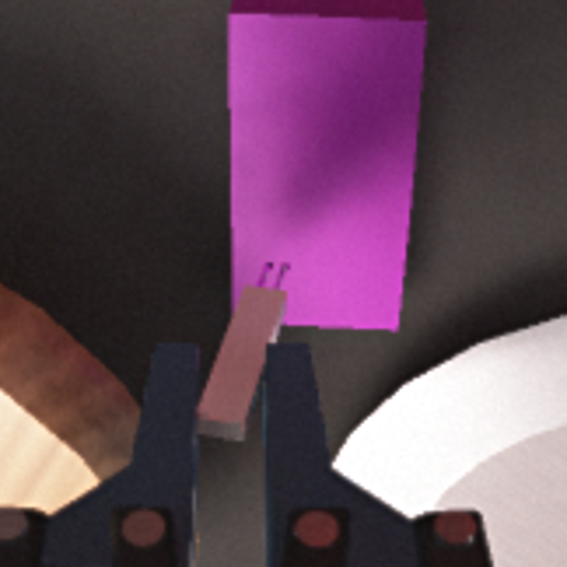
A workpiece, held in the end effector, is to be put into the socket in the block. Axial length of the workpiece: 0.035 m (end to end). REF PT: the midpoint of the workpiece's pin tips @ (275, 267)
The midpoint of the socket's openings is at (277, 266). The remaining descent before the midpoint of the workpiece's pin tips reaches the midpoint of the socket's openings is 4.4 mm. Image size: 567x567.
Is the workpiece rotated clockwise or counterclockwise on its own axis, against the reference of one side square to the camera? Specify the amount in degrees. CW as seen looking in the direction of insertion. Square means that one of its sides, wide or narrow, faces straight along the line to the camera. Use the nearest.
Unclear from this view: somewhere between 18 degrees clockwise and 30 degrees counterclockwise. A closer look or another angle would help.
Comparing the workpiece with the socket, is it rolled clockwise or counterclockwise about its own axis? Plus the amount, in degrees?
Unclear from this view: somewhere between 6 degrees clockwise and 41 degrees counterclockwise. A closer look or another angle would help.
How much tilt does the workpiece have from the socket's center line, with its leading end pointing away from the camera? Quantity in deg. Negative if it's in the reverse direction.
-1
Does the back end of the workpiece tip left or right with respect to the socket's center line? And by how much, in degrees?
Left, 7 degrees
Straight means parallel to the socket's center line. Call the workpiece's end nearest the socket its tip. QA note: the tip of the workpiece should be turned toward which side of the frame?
Left
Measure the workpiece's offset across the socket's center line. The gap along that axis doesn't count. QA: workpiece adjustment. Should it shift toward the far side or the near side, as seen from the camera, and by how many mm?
Far side, 3 mm
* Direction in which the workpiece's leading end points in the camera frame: [0.24, -0.53, 0.81]
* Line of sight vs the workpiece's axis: 38 degrees
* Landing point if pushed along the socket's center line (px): (277, 250)
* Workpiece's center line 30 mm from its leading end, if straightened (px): (258, 407)
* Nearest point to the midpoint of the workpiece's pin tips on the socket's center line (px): (275, 283)
